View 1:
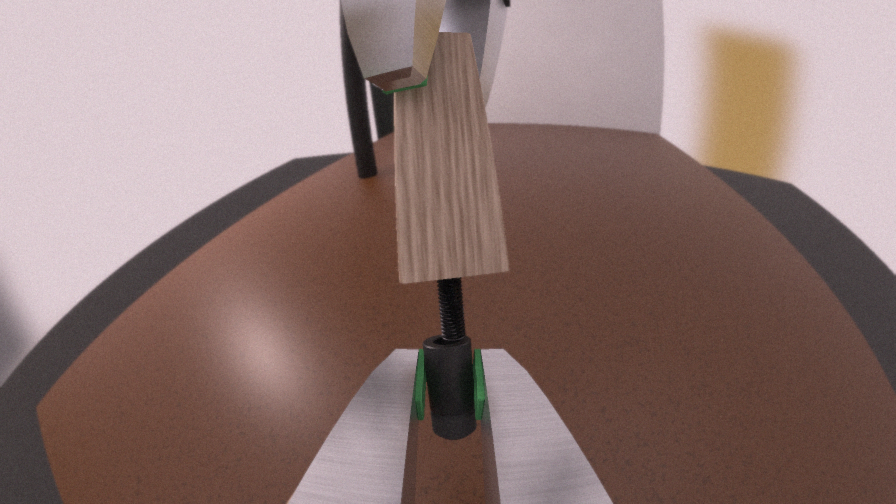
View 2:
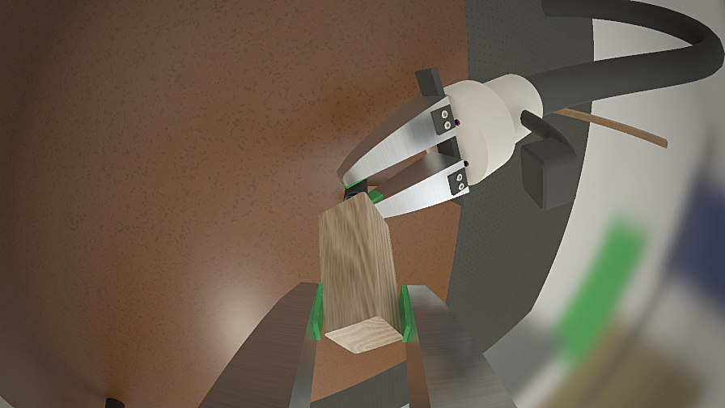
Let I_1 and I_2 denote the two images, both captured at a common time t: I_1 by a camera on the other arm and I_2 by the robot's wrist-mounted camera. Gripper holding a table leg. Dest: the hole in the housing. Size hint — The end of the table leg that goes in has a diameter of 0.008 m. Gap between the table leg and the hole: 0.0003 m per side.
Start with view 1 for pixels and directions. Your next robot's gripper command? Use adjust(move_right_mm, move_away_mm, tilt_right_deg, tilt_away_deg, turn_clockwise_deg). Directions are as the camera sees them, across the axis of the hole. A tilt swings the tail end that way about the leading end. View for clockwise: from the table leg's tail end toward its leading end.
adjust(-2.4, -1.2, 0, 6, 0)
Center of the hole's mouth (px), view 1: [446, 340]
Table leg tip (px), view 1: [453, 336]
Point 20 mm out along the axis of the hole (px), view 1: [441, 278]
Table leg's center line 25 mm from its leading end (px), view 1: [447, 261]
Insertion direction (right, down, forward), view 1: [0.08, 1.00, 0.03]
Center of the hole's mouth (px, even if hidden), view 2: [355, 202]
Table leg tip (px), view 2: [352, 200]
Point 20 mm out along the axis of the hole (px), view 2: [354, 222]
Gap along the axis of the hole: 0.5 mm
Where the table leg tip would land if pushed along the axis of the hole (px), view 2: [352, 200]
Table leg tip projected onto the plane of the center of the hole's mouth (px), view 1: [454, 338]
